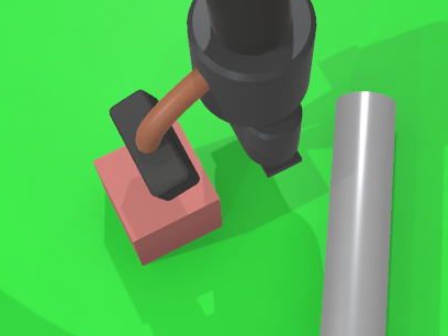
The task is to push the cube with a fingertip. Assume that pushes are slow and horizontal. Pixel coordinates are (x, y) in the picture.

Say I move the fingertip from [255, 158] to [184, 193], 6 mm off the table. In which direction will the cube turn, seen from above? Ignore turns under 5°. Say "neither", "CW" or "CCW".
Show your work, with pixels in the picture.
In the picture, it goes mostly left.
The center of mass is at [159, 194]. Projected to the push's height, it's at [162, 205].
The push's line passes through the center of mass.
Pushing left, through the center of mass, slides it with almost no turn.
Answer: neither
